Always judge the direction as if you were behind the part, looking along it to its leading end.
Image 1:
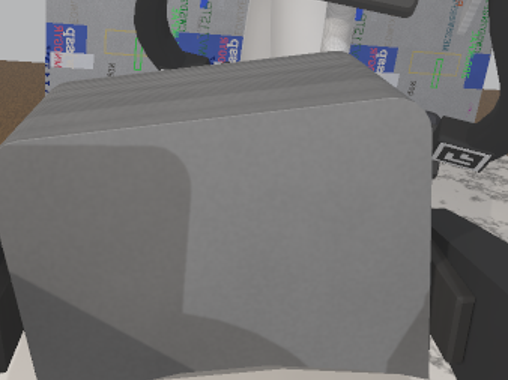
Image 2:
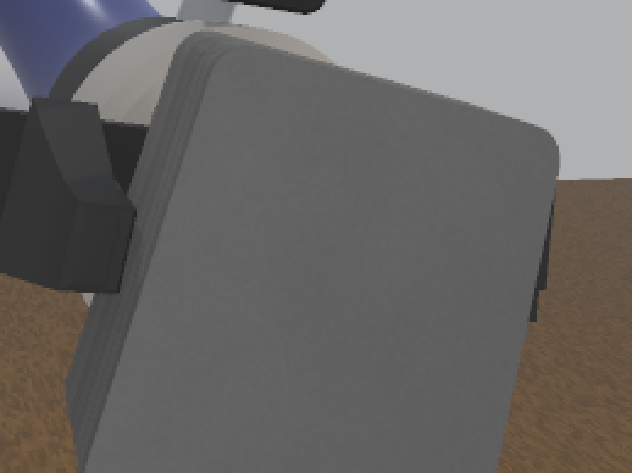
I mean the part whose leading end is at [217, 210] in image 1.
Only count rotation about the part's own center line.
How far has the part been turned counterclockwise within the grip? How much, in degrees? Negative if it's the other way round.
6

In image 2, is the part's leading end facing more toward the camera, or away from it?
toward

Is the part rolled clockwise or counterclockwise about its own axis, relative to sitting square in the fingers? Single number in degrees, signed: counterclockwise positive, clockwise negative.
6

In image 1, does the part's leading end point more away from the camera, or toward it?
away
